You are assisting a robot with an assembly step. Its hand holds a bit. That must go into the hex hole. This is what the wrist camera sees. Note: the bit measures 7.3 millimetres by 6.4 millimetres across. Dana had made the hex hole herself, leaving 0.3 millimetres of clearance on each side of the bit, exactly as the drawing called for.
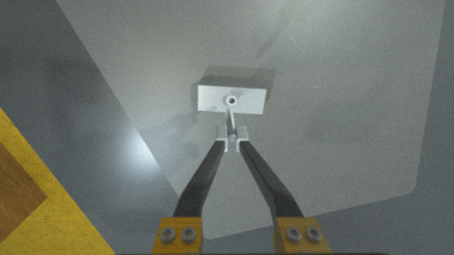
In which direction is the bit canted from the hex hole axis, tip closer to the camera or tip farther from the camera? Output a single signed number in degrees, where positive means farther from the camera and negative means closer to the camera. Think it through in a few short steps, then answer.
If it were straight, the bit would be seen about 22° from end-on
It's seen about 20° from end-on
Its rear end leans 22 - 20 = 2° closer to the camera, so its tip points farther from the camera
Answer: 2
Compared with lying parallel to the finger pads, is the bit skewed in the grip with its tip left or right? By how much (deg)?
1 degree left
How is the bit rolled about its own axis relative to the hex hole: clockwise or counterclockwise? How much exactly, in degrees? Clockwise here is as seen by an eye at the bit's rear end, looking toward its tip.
Hard to tell from this view: somewhere between 35 degrees clockwise and 4 degrees counterclockwise. I'd look again from closer, or from another side.
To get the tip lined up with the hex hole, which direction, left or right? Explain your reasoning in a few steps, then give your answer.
Tip at (228, 110), hex hole at (231, 100)
Gap along the axis ≈ 24.7 mm
Pushed straight in, it lands at (228, 102)
Its miss has a component of 3.8 px left
Scale that way ≈ 0.85 px/mm
Offset = 3.8 / 0.85 = 4.5 mm
Answer: Right
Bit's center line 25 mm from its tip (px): (229, 119)
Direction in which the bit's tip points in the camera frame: [-0.03, -0.42, 0.91]
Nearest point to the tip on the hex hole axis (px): (232, 108)
